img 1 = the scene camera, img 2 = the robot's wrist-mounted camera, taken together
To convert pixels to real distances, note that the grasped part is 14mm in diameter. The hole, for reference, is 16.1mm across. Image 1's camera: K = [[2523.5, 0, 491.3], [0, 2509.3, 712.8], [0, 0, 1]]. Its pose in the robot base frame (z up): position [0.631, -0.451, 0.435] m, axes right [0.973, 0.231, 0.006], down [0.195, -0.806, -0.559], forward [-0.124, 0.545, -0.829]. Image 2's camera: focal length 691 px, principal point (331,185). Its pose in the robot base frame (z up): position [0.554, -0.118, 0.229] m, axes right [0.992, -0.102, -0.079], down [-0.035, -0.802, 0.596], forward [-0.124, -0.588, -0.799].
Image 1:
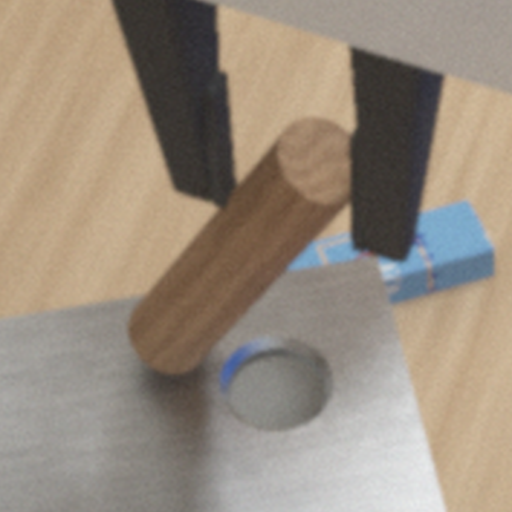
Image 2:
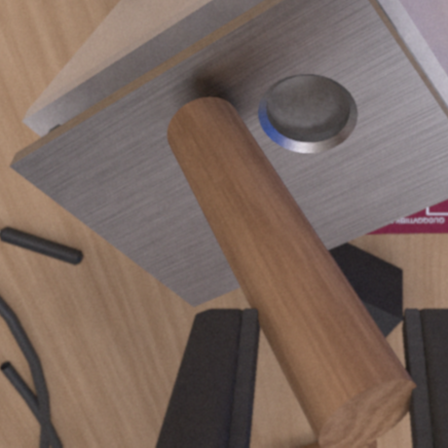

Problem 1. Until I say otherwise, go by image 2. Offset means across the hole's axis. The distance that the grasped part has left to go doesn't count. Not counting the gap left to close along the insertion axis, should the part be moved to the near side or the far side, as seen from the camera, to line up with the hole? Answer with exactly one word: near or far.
near
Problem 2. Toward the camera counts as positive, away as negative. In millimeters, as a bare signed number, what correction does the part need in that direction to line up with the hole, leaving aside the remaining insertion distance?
3.4
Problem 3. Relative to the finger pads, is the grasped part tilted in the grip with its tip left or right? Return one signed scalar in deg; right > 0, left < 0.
-26.2
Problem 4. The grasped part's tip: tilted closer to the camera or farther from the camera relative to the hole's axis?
farther
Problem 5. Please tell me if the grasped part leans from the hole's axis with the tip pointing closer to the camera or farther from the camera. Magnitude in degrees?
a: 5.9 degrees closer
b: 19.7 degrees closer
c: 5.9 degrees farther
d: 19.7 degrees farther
c
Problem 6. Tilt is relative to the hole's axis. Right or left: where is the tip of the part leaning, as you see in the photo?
left
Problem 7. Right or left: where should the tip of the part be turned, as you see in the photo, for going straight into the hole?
right
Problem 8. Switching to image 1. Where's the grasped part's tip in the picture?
(167,335)
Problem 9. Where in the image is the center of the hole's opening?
(276,383)
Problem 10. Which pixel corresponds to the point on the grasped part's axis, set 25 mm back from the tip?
(222,273)
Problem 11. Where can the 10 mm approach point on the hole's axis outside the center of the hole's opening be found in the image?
(274,349)
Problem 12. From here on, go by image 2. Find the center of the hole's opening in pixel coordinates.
(307,115)
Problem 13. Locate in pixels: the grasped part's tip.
(203,129)
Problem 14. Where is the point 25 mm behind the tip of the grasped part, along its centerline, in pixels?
(253,214)
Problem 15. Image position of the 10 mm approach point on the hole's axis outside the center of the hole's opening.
(306,149)
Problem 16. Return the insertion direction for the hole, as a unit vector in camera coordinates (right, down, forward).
[0.00, -0.69, 0.72]
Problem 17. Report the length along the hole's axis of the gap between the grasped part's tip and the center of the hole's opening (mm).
4.1
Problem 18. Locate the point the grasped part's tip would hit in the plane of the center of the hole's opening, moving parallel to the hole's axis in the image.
(206,115)
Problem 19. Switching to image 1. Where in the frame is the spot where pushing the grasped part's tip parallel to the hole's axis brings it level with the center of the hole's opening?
(169,348)
